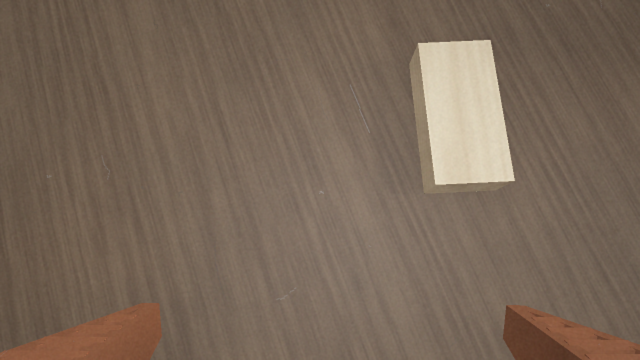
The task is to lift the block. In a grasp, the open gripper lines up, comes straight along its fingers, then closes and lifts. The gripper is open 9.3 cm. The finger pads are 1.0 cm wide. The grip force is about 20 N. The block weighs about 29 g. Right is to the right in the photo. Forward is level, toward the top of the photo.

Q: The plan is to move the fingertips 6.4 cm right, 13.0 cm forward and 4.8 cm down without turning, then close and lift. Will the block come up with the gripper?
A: No.

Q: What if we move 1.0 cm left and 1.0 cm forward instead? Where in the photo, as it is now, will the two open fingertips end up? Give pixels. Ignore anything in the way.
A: (128, 280) and (463, 282)

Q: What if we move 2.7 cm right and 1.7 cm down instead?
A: (269, 313) and (567, 315)

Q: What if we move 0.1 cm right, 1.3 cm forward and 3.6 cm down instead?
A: (206, 272) and (459, 274)

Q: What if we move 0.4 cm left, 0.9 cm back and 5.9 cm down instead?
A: (205, 327) and (430, 328)
